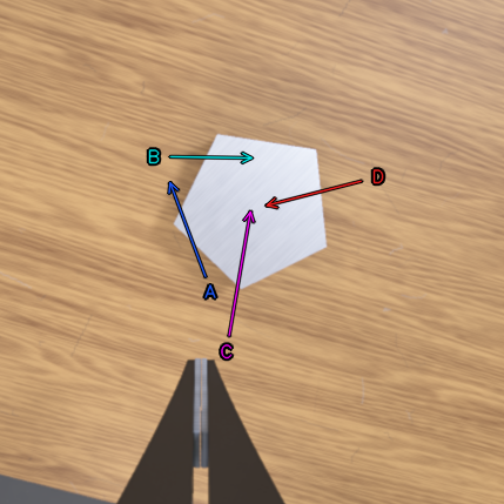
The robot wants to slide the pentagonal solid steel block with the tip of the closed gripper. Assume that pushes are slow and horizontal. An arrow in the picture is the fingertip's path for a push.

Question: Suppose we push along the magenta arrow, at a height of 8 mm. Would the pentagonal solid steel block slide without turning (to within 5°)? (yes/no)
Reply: yes
